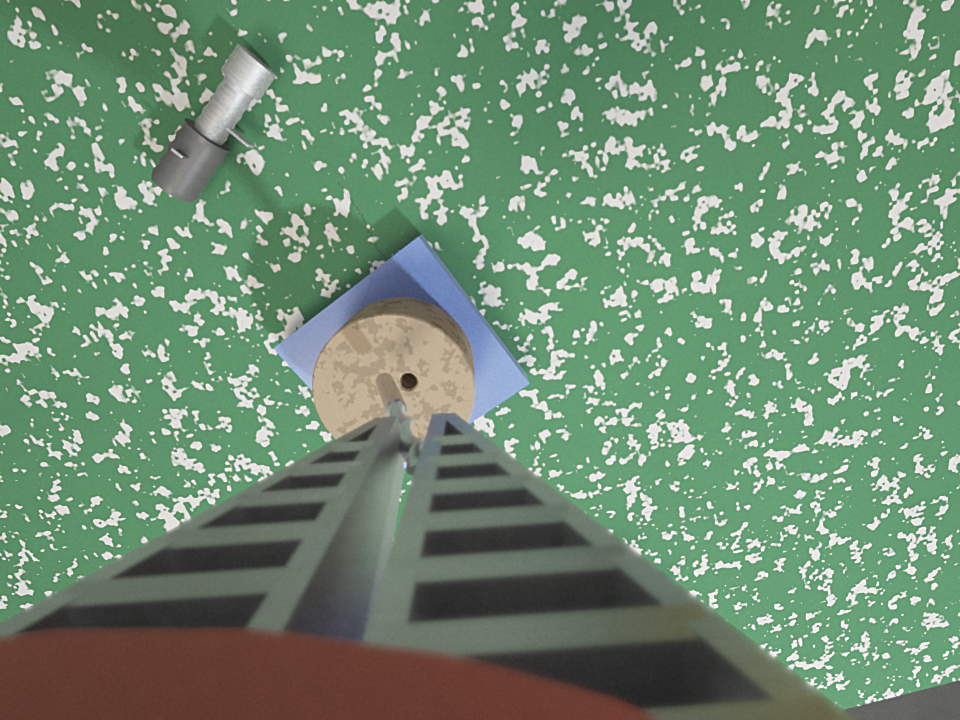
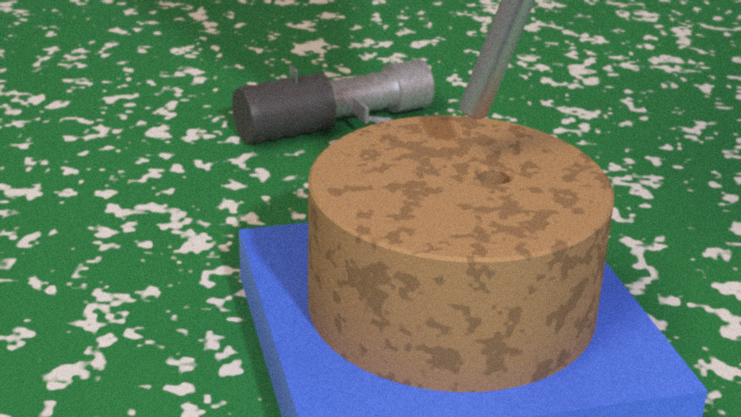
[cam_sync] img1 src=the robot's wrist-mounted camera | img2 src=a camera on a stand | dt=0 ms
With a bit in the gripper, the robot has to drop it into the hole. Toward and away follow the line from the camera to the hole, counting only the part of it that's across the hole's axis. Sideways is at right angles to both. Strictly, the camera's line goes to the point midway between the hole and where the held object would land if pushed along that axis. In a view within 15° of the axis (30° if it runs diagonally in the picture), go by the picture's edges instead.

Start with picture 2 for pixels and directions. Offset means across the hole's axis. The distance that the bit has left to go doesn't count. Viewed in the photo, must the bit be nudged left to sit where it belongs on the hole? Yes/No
No

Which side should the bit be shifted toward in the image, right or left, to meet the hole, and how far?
Right, 5 mm

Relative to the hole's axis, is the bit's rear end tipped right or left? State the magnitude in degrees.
Right, 16.6°

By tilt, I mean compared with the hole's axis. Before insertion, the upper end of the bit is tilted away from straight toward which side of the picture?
Right

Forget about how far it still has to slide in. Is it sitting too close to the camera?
No

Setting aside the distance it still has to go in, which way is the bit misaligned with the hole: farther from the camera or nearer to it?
Farther
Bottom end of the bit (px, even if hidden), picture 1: [384, 380]
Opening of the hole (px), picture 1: [408, 381]
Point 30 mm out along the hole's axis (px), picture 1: [395, 422]
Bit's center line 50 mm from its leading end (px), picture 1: [409, 440]
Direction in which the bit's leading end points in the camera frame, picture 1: [-0.30, -0.20, 0.93]
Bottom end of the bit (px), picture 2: [471, 112]
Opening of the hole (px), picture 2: [494, 175]
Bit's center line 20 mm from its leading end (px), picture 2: [513, 11]
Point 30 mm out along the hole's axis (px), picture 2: [508, 14]
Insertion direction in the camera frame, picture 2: [-0.03, 0.87, 0.49]
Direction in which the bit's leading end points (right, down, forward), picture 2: [-0.32, 0.83, 0.47]
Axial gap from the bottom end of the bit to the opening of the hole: 9 mm
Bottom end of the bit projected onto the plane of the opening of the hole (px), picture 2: [468, 159]
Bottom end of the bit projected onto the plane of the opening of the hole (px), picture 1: [389, 370]
